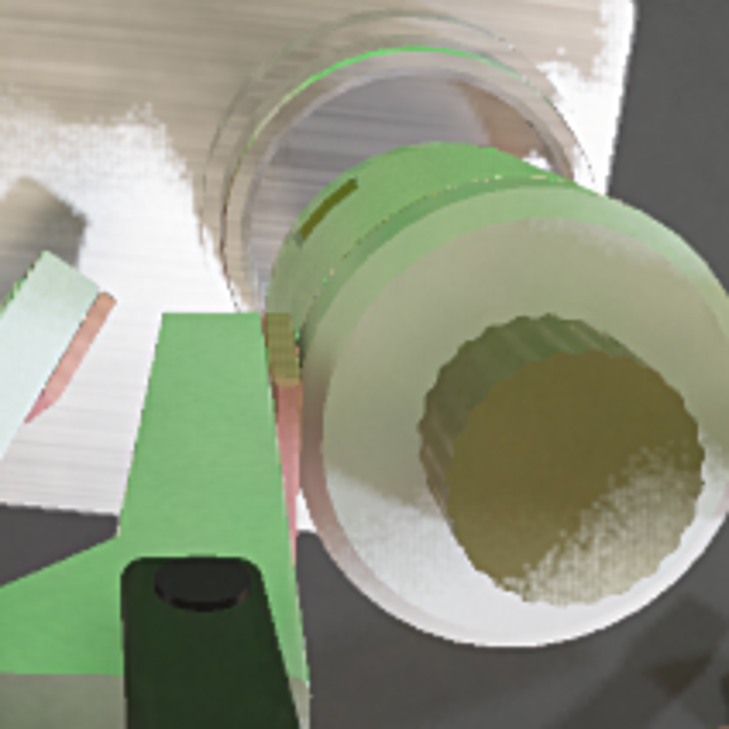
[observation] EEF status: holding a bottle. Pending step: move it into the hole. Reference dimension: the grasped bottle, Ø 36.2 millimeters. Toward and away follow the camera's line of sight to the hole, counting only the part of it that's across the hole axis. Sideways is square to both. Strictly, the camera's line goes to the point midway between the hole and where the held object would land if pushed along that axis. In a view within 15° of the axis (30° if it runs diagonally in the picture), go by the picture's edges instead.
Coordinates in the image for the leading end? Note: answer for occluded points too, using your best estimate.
(438,316)
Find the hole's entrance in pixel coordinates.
(414,238)
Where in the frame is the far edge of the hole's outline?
(478,374)
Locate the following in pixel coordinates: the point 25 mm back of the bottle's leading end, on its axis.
(486,373)
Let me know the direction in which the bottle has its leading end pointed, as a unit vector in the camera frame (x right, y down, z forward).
[-0.03, -0.19, 0.98]
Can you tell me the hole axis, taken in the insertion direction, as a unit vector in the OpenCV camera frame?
[-0.03, -0.33, 0.94]
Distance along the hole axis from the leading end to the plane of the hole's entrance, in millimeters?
19.7 mm
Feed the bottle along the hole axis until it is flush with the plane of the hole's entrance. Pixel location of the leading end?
(411,259)
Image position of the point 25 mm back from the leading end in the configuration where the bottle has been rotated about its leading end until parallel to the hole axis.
(482,412)
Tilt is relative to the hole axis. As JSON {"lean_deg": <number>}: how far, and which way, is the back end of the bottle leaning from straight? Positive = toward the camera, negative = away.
{"lean_deg": 7}
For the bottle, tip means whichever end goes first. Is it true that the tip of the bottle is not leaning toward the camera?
Yes
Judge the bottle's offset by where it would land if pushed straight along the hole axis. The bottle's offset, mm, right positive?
-1.3 mm
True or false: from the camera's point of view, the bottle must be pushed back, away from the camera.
False
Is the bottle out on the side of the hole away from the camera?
Yes
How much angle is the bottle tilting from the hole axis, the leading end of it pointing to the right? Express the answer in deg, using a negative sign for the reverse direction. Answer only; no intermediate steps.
-4
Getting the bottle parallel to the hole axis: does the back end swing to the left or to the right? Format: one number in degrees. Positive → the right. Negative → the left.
-4
